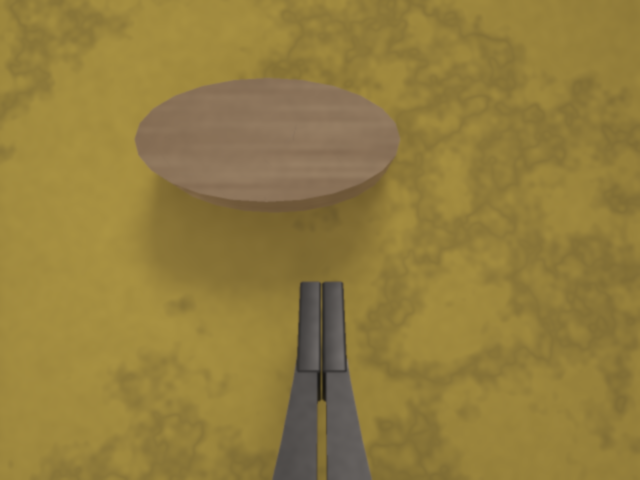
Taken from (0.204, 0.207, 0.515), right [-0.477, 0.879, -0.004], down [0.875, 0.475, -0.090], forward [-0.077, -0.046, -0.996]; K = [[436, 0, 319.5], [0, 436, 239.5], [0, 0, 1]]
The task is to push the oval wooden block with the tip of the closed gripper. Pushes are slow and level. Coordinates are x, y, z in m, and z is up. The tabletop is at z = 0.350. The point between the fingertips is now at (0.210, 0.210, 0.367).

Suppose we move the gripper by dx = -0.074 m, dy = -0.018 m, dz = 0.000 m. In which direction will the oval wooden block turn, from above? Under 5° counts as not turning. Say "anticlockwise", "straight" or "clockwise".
anticlockwise
